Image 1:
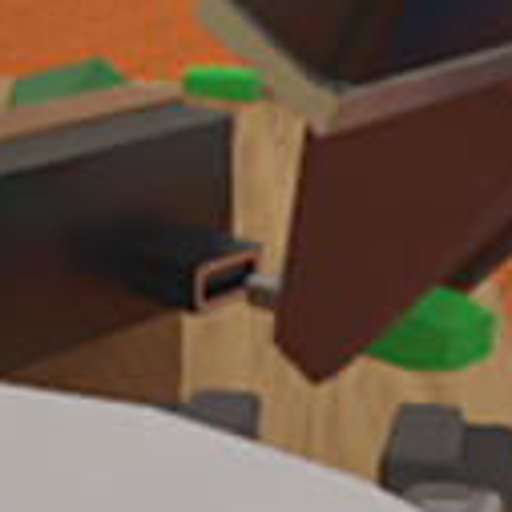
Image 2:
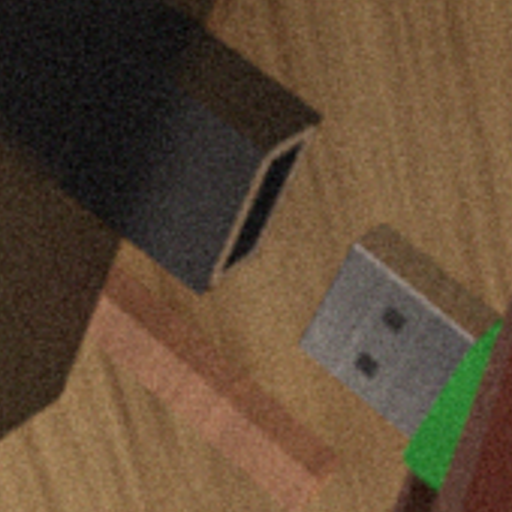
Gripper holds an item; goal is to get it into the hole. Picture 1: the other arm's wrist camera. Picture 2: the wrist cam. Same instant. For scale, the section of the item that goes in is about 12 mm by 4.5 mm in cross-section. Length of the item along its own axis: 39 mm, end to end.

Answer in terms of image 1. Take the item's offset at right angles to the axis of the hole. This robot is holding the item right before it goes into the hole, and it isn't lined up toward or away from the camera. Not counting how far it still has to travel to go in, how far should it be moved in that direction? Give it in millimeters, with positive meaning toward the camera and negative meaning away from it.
-0.7 mm

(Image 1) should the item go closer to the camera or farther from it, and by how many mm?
farther from the camera, 0.7 mm

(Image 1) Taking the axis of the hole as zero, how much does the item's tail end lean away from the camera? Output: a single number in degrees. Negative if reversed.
-2.1

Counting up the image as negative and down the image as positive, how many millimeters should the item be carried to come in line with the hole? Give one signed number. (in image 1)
+1.5 mm

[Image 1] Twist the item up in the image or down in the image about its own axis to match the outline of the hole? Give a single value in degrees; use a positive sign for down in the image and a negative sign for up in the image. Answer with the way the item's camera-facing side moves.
-1.0

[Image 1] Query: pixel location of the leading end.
[272, 282]

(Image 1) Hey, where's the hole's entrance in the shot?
[229, 279]

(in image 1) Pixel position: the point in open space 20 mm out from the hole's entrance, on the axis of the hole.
[326, 309]

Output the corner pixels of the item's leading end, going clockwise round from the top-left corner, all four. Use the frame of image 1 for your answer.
[245, 279], [298, 259], [298, 286], [245, 306]

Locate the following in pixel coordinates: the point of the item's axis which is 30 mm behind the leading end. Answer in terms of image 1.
[423, 328]

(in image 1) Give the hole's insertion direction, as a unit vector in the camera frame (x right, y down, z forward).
[-0.82, -0.18, 0.54]

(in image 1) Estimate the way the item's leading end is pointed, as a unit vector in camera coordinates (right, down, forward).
[-0.80, -0.18, 0.57]

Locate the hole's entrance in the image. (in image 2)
[261, 207]

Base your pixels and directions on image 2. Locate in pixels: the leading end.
[339, 283]

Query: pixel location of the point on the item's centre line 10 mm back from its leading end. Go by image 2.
[438, 364]

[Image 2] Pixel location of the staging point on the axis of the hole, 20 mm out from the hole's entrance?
[462, 359]

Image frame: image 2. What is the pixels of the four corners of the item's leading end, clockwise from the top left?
[352, 242], [384, 218], [327, 321], [295, 346]

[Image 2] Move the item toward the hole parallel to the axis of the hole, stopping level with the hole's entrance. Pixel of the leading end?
[249, 215]

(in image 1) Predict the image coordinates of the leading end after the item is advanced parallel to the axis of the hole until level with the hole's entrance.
[229, 269]

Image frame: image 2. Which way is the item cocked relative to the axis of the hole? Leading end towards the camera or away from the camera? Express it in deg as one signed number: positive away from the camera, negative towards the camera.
-0.5
